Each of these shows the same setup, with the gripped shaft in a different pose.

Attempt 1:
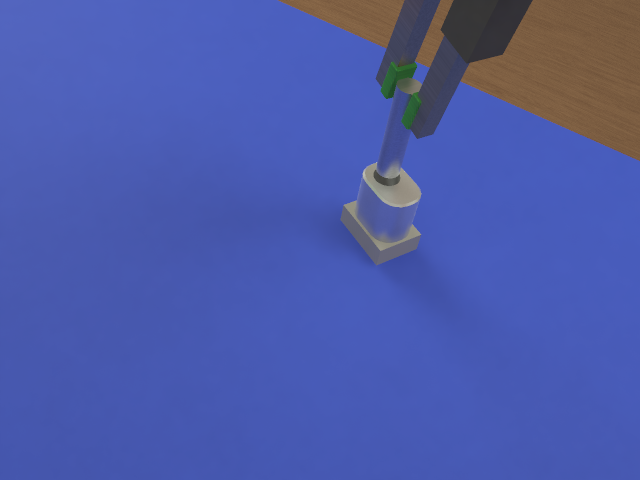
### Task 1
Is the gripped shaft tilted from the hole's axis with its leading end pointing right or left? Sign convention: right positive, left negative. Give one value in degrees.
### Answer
0

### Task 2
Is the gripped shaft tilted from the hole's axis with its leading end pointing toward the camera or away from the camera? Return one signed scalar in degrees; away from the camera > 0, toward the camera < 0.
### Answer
0

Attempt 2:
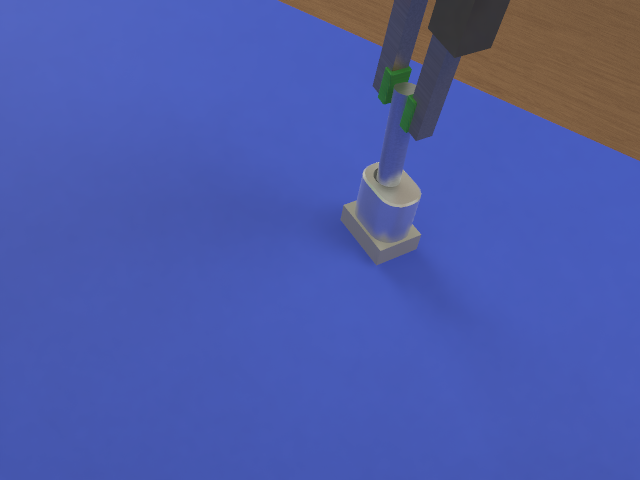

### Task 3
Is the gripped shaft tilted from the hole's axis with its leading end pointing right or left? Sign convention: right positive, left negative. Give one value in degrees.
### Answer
3

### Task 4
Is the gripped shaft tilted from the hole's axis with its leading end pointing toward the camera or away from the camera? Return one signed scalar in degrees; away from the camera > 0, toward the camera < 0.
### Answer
-6

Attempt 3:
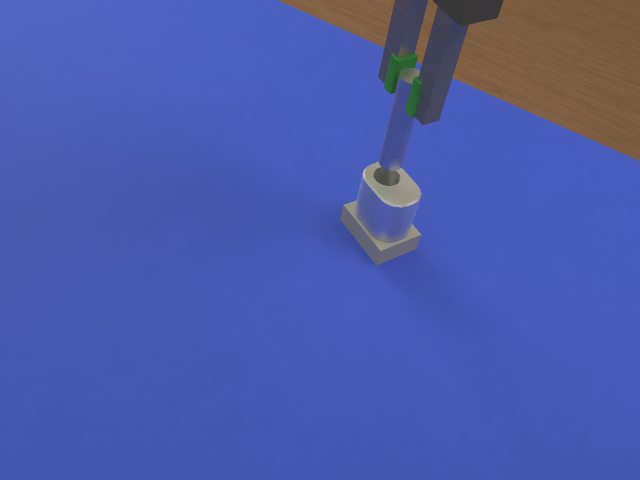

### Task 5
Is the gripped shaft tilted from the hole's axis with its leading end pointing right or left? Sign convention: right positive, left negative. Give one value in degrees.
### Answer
0

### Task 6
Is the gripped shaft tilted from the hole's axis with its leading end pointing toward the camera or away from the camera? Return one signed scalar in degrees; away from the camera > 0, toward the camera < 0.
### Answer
0

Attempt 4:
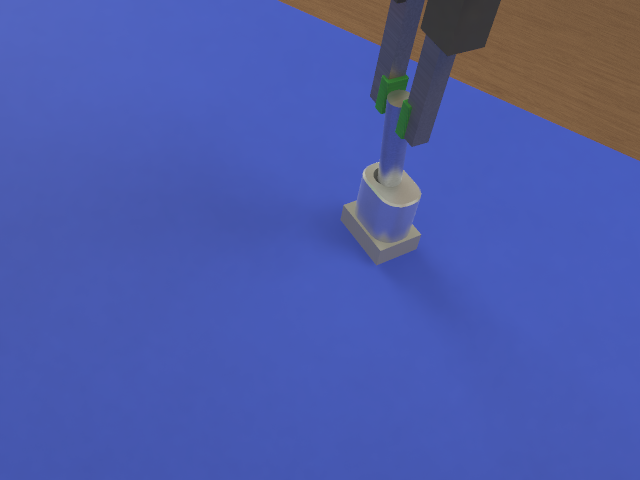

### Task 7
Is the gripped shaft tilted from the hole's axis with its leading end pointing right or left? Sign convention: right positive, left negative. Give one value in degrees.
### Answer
5

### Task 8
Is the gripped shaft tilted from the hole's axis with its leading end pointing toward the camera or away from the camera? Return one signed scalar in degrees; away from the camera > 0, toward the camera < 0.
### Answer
4

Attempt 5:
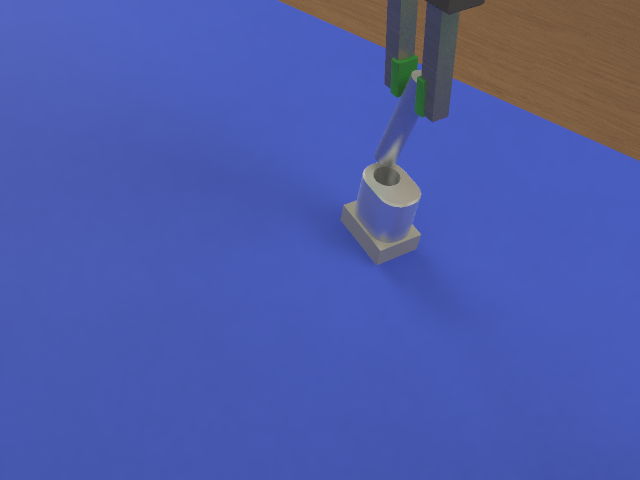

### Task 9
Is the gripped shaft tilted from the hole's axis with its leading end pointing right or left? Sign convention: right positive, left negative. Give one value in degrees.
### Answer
-9

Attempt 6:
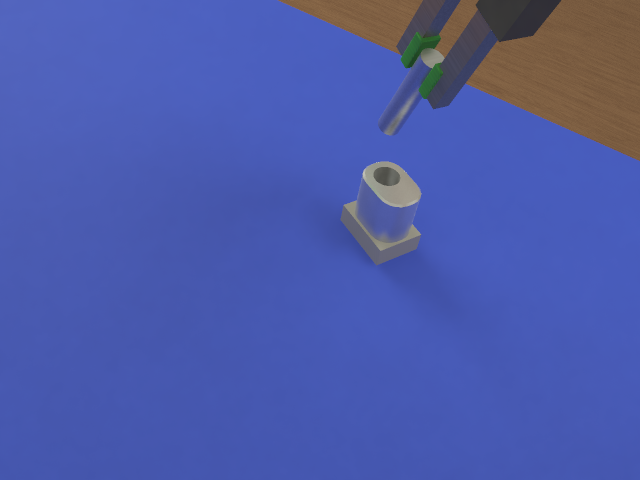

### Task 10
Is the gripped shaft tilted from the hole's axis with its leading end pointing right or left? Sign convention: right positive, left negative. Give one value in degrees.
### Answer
-14

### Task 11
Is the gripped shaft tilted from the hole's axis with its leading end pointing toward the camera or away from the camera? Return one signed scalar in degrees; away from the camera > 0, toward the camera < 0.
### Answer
10

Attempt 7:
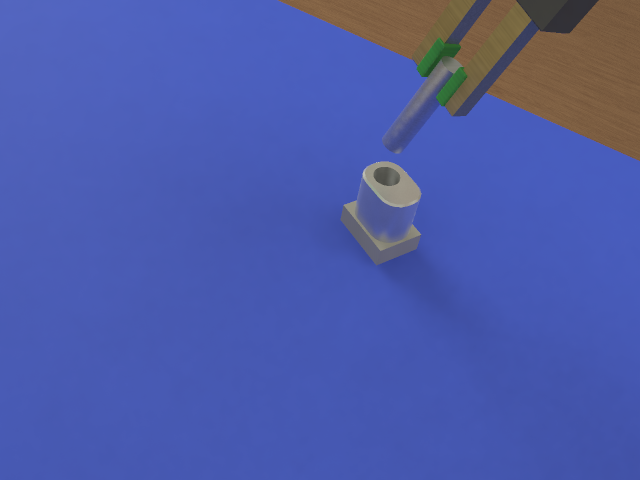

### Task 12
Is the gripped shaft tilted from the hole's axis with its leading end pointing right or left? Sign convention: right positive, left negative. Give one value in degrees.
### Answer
-19

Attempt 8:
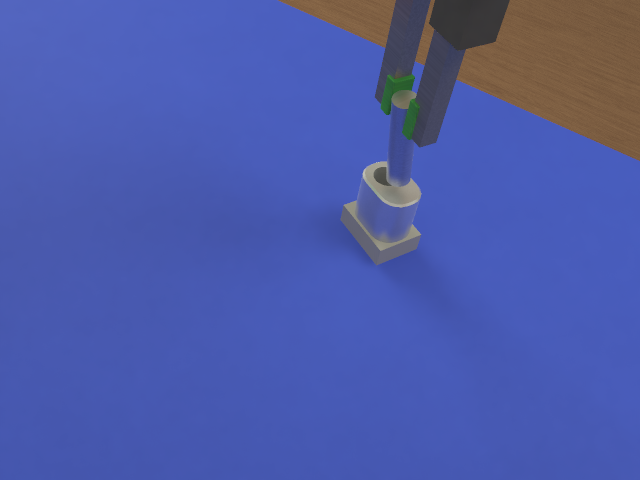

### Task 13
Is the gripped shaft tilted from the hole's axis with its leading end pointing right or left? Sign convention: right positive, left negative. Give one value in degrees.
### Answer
7

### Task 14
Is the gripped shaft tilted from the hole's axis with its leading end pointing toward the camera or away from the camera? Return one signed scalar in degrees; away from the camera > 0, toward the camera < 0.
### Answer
7
